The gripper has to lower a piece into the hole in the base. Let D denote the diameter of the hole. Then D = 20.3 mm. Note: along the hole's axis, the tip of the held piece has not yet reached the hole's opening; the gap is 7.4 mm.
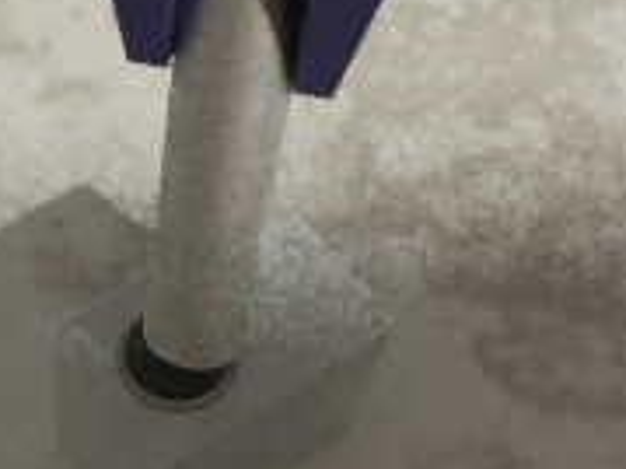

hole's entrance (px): (177, 354)
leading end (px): (193, 341)
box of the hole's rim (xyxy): [124, 309, 230, 400]
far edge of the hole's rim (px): (182, 309)
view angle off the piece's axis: 51.2°
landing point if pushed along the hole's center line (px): (191, 362)
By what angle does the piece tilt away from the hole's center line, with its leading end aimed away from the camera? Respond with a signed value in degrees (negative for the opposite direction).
-18.8
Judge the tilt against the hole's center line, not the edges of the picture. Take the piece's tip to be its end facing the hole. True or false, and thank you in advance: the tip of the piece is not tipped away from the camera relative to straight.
True
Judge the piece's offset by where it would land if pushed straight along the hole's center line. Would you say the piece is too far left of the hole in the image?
No
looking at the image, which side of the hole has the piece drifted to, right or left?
right
